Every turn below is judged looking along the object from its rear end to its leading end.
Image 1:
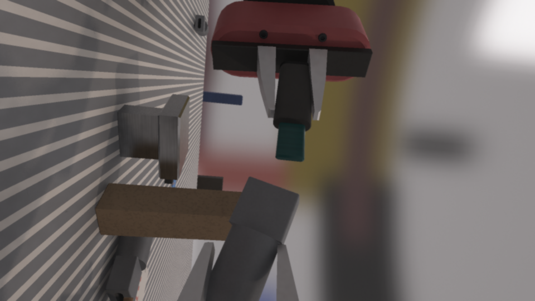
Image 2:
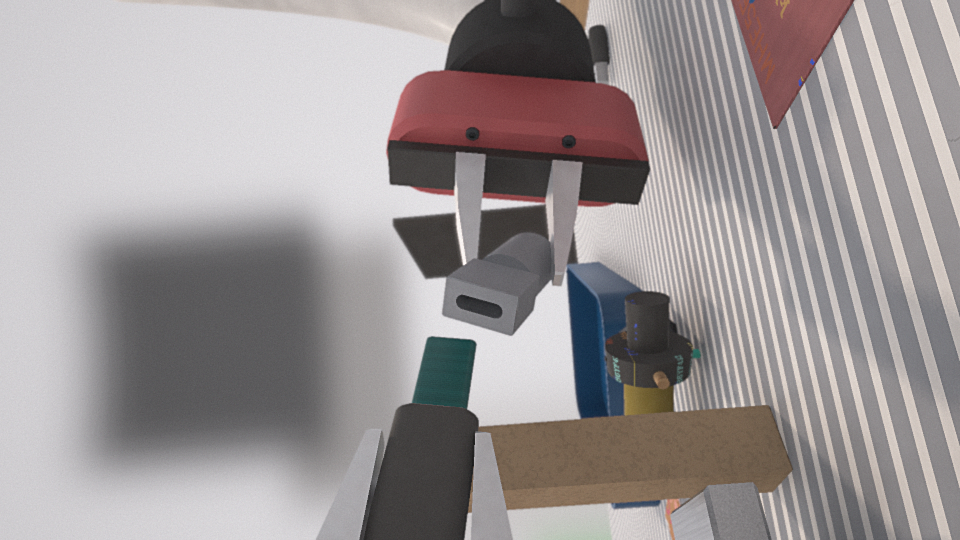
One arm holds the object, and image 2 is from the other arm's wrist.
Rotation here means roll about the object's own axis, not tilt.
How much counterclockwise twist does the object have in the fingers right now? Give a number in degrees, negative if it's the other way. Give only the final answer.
3
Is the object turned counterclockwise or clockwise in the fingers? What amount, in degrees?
Counterclockwise, 3°
